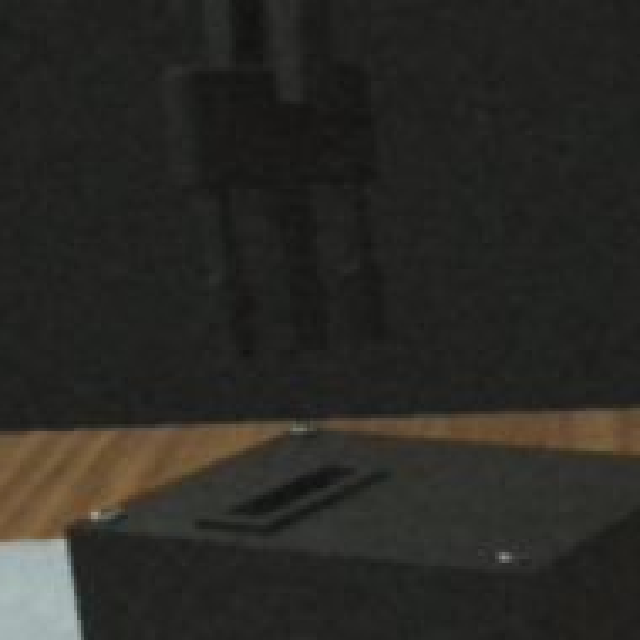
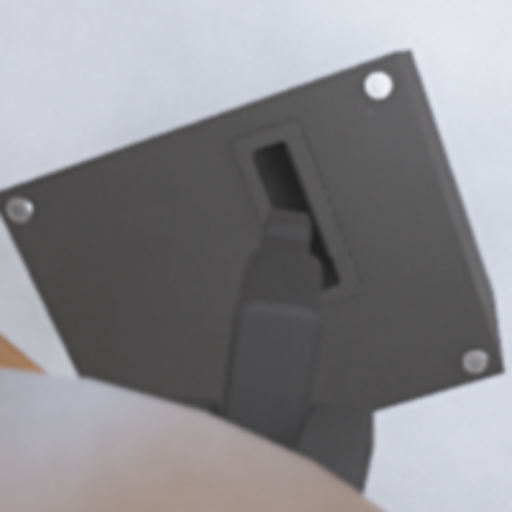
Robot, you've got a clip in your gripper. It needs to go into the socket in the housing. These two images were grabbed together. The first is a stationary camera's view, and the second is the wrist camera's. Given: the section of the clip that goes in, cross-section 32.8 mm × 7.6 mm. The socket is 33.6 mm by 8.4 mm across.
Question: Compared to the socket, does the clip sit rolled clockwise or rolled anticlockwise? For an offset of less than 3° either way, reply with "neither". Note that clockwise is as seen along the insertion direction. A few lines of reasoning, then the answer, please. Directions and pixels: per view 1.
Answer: Across its tip, its midline runs from (230, 359) to (378, 343)
Matched to the socket, that would run from (258, 357) to (351, 345)
So it's rolled about 30° clockwise
Answer: Clockwise
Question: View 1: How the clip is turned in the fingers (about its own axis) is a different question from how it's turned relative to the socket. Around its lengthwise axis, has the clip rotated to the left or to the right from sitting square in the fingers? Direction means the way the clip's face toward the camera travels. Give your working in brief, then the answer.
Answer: Across its tip, its midline runs from (230, 359) to (378, 343)
Square in the fingers, that would run from (237, 359) to (371, 343)
So it's rolled about 10° to the left
Answer: Left
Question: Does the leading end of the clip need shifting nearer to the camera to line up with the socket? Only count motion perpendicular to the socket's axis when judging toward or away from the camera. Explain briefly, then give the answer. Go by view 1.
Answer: View 1: tip at (306, 351), socket at (294, 490)
View 2: tip at (278, 286), socket at (297, 219)
Let g be the gap along the axis, d the offset away from view 1's camera, and s the offset to the right in view 1
s ≈ 4.8 mm
In view 1 it looks 24.8 mm out along the axis: 0.97 g + 0.26 d = 24.8
In view 2 it looks 5.9 mm across the axis (right is positive): 0.99 d + 0.12 s = 5.9
Solving: g = 24.1 mm, d = 5.4 mm
Answer: Yes
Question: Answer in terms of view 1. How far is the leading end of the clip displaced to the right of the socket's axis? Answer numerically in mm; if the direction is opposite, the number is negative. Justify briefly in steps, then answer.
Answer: Tip at (306, 351), socket at (294, 490)
Gap along the axis ≈ 24.3 mm
Pushed straight in, it lands at (320, 481)
Its miss has a component of 26.6 px to the right
Scale that way ≈ 5.52 px/mm
Offset = 26.6 / 5.52 = 4.8 mm
Answer: +4.8
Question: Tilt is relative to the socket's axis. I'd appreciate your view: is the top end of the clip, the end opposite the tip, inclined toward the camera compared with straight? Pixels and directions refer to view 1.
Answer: No
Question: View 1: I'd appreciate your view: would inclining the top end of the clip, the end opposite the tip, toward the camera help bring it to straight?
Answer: Yes
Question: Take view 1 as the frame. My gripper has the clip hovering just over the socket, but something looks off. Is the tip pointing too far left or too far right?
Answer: Too far right.
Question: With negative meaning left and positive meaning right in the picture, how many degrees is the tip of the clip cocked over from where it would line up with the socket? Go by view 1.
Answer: 2°
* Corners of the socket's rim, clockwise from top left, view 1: (221, 513), (325, 466), (363, 469), (261, 517)
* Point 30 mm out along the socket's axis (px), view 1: (276, 327)
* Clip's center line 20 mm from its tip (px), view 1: (289, 238)
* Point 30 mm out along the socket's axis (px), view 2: (260, 258)
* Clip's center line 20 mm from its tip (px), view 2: (273, 334)
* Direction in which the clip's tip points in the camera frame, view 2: [-0.15, -0.32, 0.94]
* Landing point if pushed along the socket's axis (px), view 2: (305, 251)
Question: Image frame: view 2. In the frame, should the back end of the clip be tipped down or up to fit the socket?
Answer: up
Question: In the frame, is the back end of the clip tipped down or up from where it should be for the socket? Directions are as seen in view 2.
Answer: down
